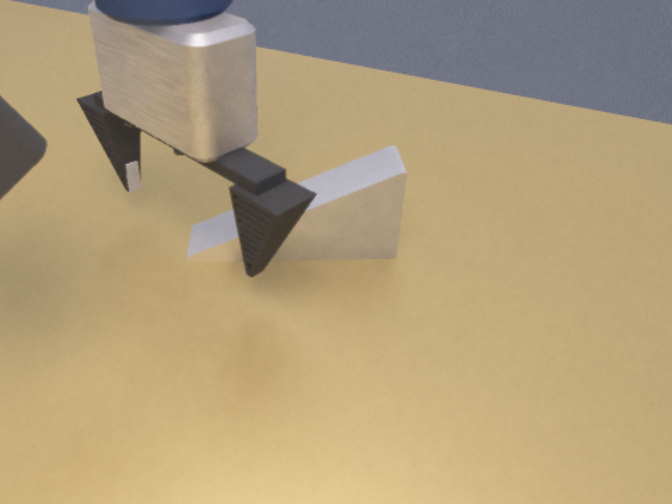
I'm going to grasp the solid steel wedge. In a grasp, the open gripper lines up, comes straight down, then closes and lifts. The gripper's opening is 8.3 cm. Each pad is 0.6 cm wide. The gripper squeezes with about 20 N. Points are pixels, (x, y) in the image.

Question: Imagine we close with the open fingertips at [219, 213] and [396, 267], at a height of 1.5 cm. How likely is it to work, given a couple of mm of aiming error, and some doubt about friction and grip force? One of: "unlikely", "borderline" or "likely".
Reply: unlikely
